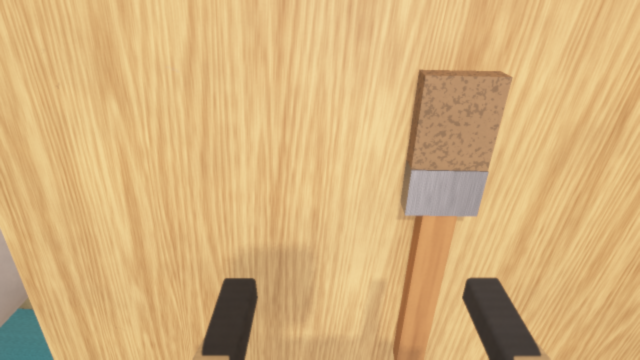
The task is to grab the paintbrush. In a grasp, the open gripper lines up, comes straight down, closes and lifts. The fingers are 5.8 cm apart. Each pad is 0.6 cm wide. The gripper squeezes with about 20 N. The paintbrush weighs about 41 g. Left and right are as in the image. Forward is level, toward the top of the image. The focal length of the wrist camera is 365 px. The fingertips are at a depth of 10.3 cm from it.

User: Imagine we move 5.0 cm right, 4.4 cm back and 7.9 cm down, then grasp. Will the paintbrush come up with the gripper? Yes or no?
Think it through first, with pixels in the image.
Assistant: Open fingertips: [382, 241] and [493, 240]
Their height above the table: 1.6 cm
Way in: clear.
Between the pads: nothing. They close 0.4 cm short of it.
Answer: No
